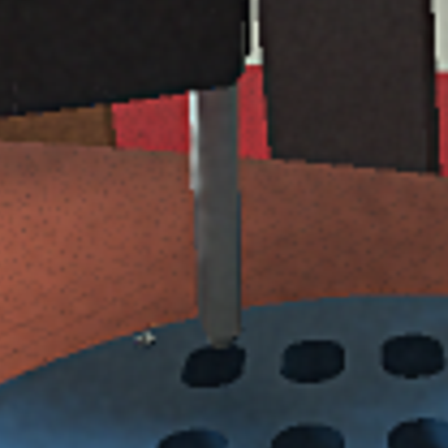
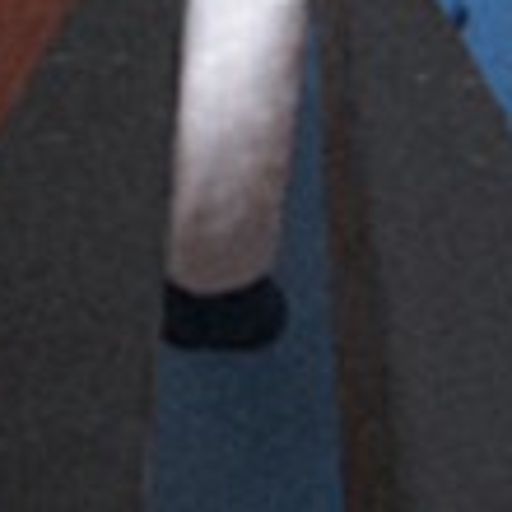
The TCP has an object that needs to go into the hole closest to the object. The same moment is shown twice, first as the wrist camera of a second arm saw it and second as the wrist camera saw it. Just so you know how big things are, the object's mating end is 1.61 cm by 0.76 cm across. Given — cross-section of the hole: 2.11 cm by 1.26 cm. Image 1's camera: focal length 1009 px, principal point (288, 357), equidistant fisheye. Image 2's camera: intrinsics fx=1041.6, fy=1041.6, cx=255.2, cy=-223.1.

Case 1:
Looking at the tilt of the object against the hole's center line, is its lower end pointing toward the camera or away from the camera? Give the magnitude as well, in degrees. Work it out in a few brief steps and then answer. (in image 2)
If it were straight, the object would be seen about 30° from end-on
It's seen about 35° from end-on
Its tail end leans 35 - 30 = 5° away from the camera, so its lower end points toward the camera
Final answer: 5° toward

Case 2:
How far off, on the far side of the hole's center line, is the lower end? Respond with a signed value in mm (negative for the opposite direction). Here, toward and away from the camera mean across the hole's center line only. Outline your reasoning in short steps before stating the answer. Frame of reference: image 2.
Image 2: lower end at (220, 276), hole at (220, 310)
Image 1: lower end at (219, 337), hole at (214, 365)
Let g be the gap along the axis, d the offset away from image 2's camera, and s the offset to the right in image 2
s ≈ 0.3 mm
In image 2 it looks 4.6 mm out along the axis: 0.48 g + 0.88 d = 4.6
In image 1 it looks 5.5 mm out along the axis: 0.91 g - 0.04 d - 0.41 s = 5.5
Solving: g = 6.3 mm, d = 1.8 mm
Final answer: 1.8

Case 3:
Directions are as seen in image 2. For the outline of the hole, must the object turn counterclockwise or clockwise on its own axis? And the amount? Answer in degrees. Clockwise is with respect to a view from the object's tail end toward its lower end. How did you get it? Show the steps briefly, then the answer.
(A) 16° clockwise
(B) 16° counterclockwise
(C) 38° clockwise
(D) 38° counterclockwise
Across its lower end, its midline runs from (189, 282) to (250, 270)
Matched to the hole, that would run from (188, 274) to (252, 277)
So it's rolled about 16° counterclockwise
Final answer: A

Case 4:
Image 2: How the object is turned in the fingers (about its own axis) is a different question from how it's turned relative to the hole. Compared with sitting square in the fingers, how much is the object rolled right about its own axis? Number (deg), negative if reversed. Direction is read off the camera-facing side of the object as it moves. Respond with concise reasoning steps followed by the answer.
Across its lower end, its midline runs from (189, 282) to (250, 270)
Square in the fingers, that would run from (188, 274) to (252, 277)
So it's rolled about 16° right
Final answer: 16

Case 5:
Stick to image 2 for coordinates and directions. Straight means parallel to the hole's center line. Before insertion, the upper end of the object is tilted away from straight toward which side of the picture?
Right

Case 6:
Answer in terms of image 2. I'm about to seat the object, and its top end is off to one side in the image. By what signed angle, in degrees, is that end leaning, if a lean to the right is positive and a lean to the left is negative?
6°
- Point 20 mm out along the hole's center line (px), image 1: (203, 273)
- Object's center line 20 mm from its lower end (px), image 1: (217, 245)
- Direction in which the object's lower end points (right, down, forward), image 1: [-0.01, 0.87, 0.50]
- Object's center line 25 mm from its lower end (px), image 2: (232, 163)
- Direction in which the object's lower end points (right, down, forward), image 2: [-0.08, 0.87, 0.49]
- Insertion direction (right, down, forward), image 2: [0.01, 0.82, 0.57]
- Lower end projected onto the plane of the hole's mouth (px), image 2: (221, 298)
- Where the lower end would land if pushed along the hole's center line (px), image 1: (223, 365)

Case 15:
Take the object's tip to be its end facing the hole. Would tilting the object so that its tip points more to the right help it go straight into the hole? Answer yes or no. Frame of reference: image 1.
yes

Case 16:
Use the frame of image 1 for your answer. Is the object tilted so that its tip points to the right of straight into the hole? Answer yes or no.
no

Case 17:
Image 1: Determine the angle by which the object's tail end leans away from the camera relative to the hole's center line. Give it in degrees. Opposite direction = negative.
-6
